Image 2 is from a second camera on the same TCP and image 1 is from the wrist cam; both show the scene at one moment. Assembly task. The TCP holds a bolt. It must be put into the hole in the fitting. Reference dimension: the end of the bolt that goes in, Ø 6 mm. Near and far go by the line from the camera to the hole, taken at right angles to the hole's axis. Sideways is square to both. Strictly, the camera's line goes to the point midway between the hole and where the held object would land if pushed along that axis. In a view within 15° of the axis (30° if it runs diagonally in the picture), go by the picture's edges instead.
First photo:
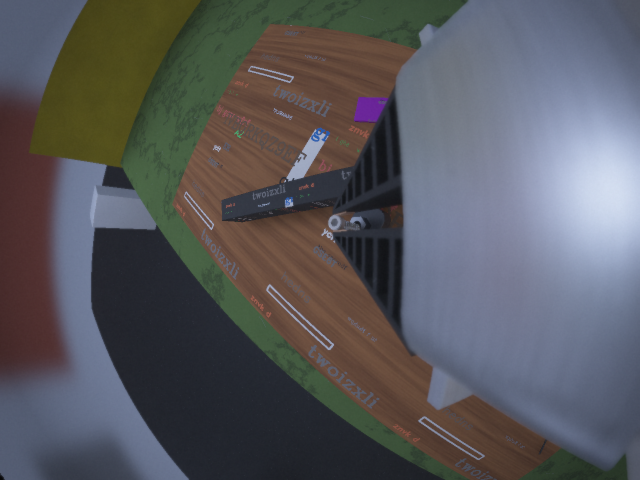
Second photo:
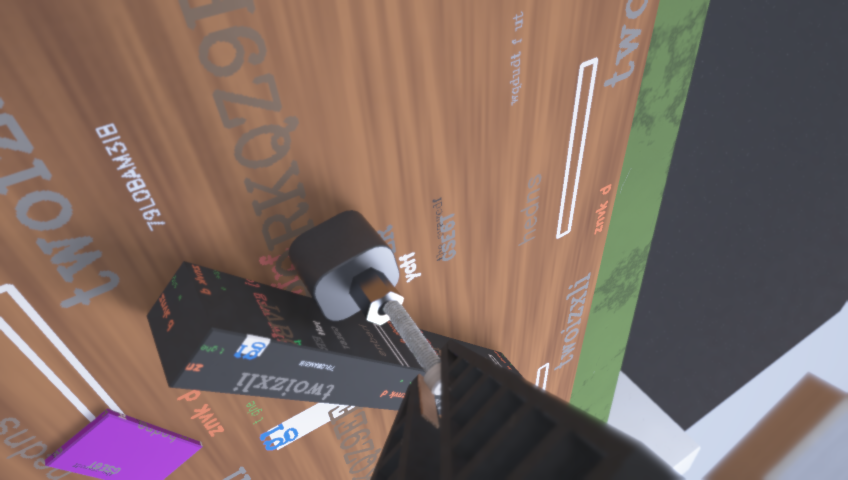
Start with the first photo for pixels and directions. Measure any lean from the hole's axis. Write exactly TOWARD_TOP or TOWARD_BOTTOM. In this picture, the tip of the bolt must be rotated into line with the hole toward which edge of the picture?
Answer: TOWARD_TOP
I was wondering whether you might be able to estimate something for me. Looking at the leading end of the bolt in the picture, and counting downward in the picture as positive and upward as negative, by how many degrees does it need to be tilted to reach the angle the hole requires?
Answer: -2.8°
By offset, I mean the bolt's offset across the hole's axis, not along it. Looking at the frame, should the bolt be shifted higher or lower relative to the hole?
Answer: Higher
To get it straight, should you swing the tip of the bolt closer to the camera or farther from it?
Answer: farther
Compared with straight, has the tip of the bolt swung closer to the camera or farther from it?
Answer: closer
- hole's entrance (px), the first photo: (356, 225)
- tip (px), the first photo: (356, 228)
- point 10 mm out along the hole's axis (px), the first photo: (352, 224)
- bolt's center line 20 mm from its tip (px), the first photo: (344, 224)
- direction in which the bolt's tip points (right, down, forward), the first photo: [0.49, 0.08, 0.87]
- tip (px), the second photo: (391, 305)
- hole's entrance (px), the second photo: (385, 308)
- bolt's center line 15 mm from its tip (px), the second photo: (414, 339)
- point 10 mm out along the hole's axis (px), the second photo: (400, 329)
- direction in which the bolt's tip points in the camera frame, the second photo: [-0.51, -0.63, 0.58]
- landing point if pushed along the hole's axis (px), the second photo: (390, 304)
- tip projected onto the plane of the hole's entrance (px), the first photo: (356, 228)
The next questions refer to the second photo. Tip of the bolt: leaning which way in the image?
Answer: Right
